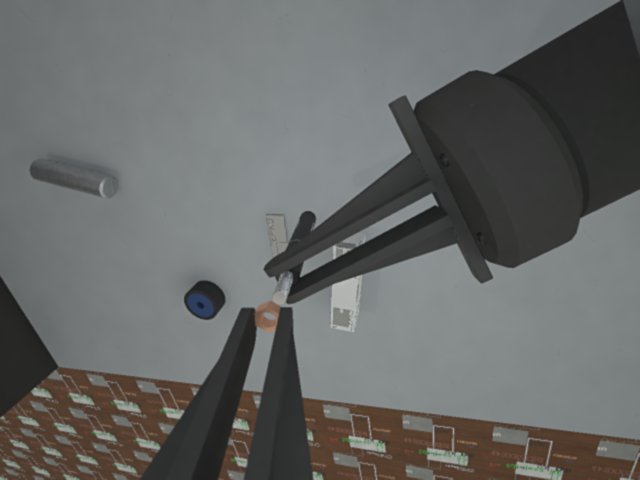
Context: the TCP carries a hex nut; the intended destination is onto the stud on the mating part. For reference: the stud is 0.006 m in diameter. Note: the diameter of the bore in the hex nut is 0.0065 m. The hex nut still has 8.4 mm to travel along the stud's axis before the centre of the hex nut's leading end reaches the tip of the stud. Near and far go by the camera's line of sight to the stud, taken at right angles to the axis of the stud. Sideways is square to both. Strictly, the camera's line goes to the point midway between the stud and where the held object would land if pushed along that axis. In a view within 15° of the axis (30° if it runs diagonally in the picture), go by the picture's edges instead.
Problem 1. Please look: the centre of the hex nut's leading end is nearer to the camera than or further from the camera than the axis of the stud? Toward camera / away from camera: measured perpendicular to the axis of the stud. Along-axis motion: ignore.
Further
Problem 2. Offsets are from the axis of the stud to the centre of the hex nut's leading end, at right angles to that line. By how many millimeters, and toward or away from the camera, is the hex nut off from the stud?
2 mm away from the camera.
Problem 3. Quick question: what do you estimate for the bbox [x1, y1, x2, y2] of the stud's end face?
[272, 292, 286, 304]
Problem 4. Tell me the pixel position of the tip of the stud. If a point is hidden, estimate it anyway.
[279, 298]
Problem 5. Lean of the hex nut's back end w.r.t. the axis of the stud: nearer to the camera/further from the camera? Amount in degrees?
Further, 2°
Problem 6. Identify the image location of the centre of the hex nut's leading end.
[271, 312]
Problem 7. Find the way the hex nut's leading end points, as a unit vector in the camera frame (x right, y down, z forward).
[0.11, -0.34, 0.93]
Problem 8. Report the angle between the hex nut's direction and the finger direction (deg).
6°
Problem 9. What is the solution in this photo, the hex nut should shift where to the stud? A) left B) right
B
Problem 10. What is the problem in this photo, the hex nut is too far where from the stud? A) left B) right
A
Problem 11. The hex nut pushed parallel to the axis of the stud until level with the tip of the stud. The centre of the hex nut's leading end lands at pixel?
[275, 301]
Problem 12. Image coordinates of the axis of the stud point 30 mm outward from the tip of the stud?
[261, 346]
